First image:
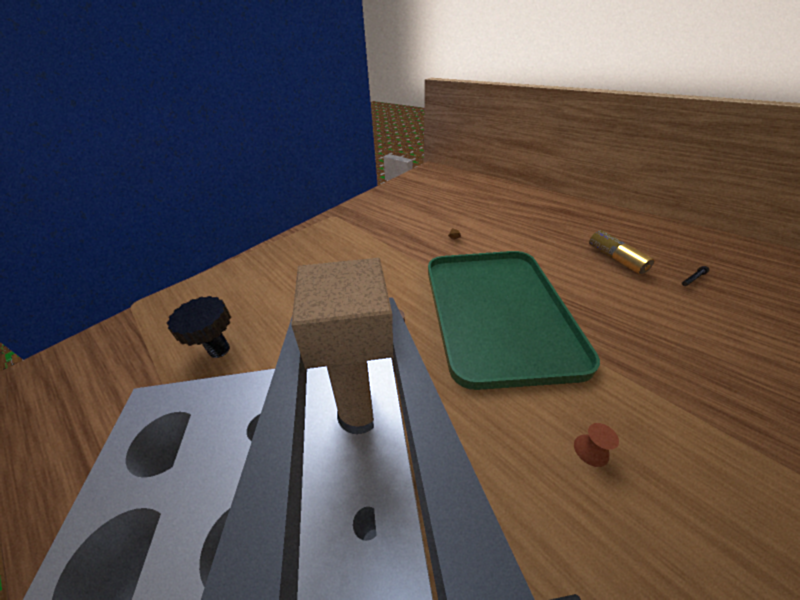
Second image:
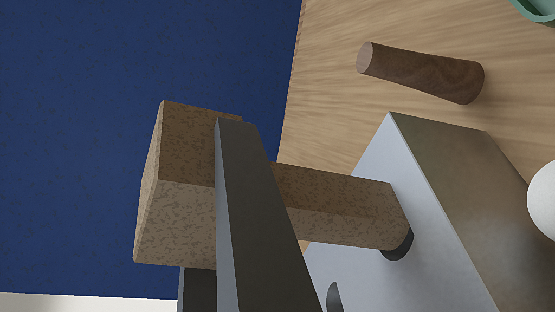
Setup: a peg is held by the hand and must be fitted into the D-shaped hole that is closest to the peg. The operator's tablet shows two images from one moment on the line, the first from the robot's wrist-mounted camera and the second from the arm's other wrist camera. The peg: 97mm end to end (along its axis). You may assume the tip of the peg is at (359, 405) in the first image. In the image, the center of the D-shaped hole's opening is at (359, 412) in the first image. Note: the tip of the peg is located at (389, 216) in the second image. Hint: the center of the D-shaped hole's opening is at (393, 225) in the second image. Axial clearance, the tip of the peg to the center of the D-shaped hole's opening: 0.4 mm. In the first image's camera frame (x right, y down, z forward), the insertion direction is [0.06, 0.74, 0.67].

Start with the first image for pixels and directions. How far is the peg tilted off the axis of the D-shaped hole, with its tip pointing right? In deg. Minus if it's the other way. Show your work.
Tip at (359, 405)
50 mm back along its center line: (351, 355)
If it were straight, that would be at (348, 355)
The difference has a component of 3.4 px right
At about 1.91 px/mm, that's 3.4 / 1.91 = 1.8 mm
Its rear end leans asin(1.8 / 50) = 2° that way, so its tip points left
Answer: -2
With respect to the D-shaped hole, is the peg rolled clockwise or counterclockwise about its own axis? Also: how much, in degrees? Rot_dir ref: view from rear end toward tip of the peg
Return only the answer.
Counterclockwise, 1°
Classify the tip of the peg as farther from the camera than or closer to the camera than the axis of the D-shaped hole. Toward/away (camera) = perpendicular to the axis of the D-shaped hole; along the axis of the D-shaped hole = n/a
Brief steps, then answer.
The first image: tip at (359, 405), D-shaped hole at (359, 412)
The second image: tip at (389, 216), D-shaped hole at (393, 225)
Let g be the gap along the axis, d the offset away from the first image's camera, and s the offset to the right in the first image
s ≈ 1.0 mm
In the first image it looks 4.0 mm out along the axis: 0.5 g + 0.87 d = 4.0
In the second image it looks 2.0 mm out along the axis: 0.83 g + 0.43 d - 0.35 s = 2.0
Solving: g = 0.6 mm, d = 4.2 mm
Answer: Farther
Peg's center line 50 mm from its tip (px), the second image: (276, 198)
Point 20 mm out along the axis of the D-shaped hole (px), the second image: (349, 220)
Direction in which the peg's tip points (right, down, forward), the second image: [0.93, 0.17, 0.34]
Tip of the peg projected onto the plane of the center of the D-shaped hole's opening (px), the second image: (390, 216)
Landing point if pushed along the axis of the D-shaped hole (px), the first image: (359, 405)
